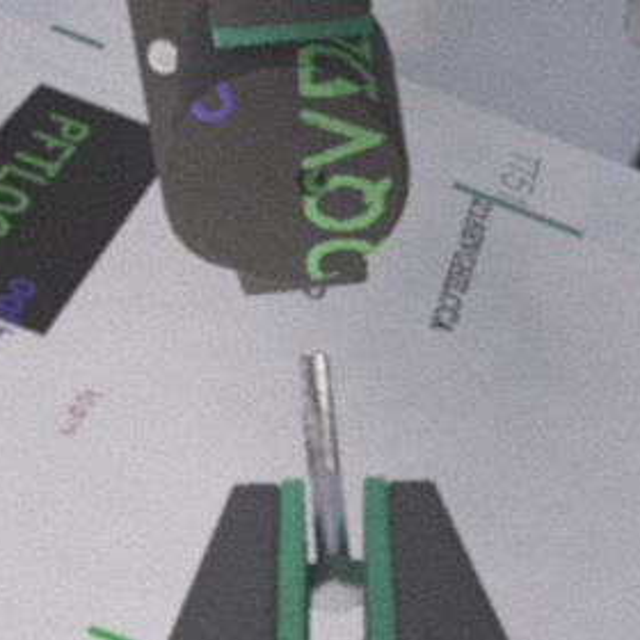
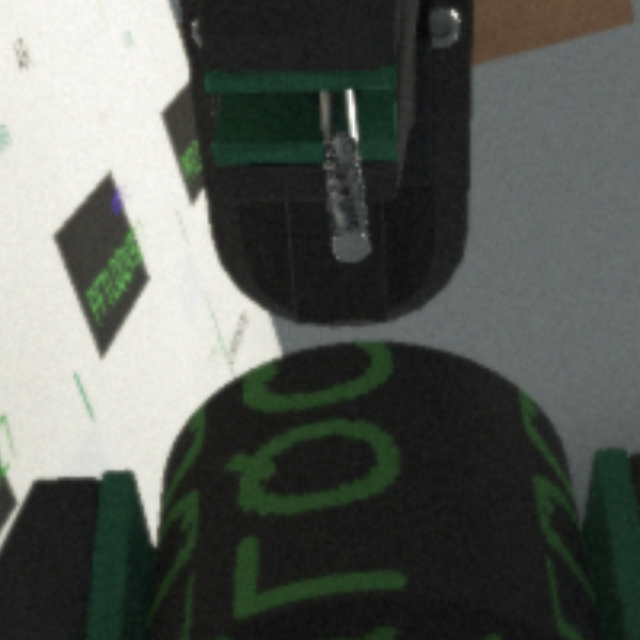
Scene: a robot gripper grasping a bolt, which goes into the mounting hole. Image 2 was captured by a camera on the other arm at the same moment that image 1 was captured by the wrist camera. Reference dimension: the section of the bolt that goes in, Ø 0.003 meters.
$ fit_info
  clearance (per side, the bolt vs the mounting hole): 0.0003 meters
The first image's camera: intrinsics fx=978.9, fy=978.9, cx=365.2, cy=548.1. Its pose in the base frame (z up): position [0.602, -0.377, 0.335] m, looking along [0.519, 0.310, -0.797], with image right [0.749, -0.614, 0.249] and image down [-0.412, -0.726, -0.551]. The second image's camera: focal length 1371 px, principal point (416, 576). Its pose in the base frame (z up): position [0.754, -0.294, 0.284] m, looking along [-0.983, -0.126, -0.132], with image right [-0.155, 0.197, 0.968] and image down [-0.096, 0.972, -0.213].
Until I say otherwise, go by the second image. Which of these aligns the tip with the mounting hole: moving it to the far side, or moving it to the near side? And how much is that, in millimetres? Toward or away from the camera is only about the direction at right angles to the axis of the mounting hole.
Near side, 1 mm
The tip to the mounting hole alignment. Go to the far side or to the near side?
Near side
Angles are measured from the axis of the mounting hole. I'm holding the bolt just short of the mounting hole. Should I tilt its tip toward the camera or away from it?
Toward the camera.
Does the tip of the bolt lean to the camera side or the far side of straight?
It leans to the far side, by 2.1°.
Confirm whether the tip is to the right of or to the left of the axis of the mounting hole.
Left
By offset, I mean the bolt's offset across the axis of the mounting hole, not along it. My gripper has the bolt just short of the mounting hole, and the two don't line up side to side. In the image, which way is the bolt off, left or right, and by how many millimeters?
Left, 1 mm
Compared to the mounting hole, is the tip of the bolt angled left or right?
Right.
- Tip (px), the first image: (313, 360)
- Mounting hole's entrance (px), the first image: (311, 182)
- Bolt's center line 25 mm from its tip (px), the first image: (336, 590)
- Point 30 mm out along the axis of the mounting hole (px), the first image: (323, 385)
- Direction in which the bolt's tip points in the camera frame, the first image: [-0.10, -0.84, 0.54]
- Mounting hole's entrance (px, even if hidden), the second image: (379, 466)
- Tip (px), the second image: (351, 248)
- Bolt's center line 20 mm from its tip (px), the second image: (337, 107)
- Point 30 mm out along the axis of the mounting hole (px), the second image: (365, 205)
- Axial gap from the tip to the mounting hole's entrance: 26 mm
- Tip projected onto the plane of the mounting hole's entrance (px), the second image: (360, 476)
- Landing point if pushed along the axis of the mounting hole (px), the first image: (304, 192)
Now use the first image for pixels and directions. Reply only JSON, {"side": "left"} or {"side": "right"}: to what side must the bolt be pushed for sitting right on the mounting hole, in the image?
{"side": "right"}
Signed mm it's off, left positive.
1 mm
